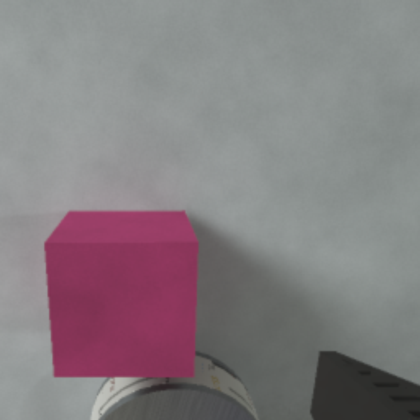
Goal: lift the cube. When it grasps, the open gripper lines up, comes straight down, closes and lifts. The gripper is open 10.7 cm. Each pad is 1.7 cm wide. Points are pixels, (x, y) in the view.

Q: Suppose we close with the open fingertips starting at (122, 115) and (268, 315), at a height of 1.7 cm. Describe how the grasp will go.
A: It slips out as the fingers close.
